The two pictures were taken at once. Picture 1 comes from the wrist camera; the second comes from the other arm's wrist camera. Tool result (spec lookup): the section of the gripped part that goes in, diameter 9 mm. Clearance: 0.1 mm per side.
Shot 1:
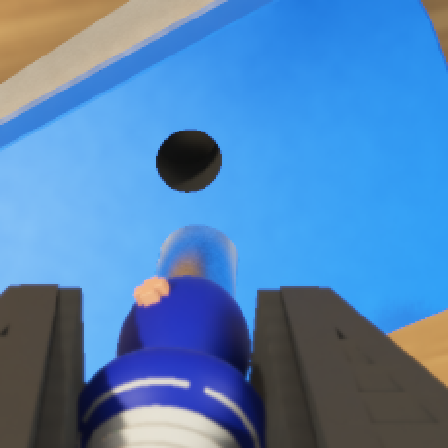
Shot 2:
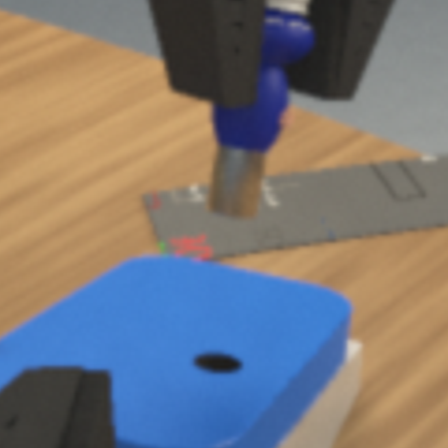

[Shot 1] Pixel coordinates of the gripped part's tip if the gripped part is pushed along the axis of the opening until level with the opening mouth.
(189, 161)
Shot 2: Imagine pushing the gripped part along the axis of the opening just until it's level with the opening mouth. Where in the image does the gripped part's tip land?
(217, 362)
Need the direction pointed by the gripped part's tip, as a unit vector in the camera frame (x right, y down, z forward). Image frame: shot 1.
[0.14, -0.57, 0.81]
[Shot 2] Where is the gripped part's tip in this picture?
(231, 212)
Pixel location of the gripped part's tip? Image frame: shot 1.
(198, 258)
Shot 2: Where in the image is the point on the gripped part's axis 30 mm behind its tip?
(261, 43)
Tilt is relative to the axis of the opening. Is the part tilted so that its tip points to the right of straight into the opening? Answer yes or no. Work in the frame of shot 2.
no
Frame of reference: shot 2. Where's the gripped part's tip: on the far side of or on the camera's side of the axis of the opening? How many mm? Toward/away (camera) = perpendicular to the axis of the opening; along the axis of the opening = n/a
0.0 mm
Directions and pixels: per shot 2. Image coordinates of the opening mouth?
(217, 363)
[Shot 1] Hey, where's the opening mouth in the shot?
(188, 161)
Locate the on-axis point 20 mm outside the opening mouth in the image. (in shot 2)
(227, 260)
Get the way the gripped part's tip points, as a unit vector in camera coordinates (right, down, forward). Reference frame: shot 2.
[-0.17, 0.90, 0.40]
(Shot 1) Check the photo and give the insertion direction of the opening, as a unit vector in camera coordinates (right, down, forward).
[0.02, -0.56, 0.83]
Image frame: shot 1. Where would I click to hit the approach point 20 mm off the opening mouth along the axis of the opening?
(194, 224)
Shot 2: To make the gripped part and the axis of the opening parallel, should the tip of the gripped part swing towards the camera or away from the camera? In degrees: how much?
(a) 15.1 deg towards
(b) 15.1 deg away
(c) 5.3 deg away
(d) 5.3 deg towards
c
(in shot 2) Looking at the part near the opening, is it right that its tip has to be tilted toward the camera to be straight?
No
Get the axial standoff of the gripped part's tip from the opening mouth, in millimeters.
28.8 mm
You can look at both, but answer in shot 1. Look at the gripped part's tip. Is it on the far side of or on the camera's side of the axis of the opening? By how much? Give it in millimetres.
Far side, 0.1 mm
